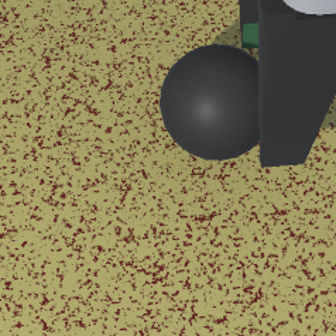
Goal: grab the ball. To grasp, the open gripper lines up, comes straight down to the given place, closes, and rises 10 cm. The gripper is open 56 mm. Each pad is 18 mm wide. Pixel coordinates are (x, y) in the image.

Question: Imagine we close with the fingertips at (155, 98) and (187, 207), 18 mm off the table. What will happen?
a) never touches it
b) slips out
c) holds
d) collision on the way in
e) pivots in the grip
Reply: d
